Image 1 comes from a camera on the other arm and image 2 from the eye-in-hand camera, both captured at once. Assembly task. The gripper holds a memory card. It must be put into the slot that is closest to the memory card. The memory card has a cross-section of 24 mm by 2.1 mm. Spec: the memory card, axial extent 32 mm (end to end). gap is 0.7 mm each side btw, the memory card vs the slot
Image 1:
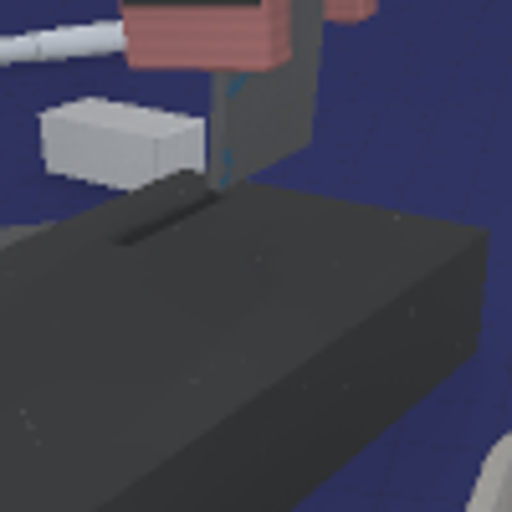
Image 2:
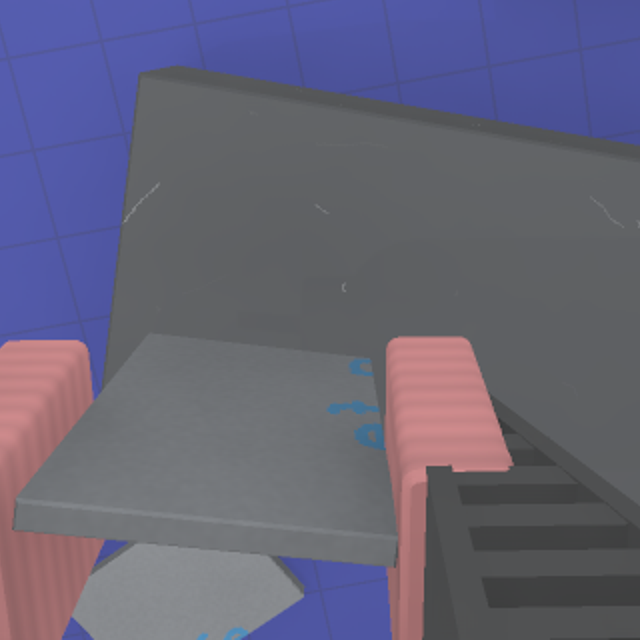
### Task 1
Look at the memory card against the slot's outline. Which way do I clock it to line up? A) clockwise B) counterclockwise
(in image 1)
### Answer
A

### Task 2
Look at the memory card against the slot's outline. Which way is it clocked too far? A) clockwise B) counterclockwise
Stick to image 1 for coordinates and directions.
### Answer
B

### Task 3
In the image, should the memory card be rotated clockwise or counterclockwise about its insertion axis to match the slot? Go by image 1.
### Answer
clockwise

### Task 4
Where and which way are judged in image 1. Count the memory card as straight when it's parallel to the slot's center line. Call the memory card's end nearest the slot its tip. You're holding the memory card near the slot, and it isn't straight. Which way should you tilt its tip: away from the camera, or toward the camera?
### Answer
toward

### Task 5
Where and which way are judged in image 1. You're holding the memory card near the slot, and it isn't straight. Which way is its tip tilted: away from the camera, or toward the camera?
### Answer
away

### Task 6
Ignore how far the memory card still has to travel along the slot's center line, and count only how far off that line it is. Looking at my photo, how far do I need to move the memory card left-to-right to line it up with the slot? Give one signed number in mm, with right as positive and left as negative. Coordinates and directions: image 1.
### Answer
-13 mm

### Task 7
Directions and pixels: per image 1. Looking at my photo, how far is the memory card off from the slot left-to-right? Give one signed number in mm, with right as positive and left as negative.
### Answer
+13 mm

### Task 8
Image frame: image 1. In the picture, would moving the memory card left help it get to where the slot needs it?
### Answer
Yes

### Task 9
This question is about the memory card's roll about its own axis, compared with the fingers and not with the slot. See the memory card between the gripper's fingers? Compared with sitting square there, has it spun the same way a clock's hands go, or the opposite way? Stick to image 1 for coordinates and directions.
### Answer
It has spun the same way as a clock's hands, by 7.7°.

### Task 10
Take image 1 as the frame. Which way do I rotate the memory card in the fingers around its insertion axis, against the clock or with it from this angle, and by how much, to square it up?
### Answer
Against the clock, 7.7°

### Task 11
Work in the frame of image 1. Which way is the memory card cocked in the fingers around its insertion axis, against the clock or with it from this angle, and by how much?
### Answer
With the clock, 7.7°

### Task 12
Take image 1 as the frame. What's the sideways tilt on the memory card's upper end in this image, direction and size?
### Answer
Right, 5.3°

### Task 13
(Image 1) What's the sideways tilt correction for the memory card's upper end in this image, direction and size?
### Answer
Left, 5.3°

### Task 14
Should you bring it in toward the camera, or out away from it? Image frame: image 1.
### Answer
Out away from it

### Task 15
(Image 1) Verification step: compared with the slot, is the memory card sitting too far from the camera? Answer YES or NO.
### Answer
NO
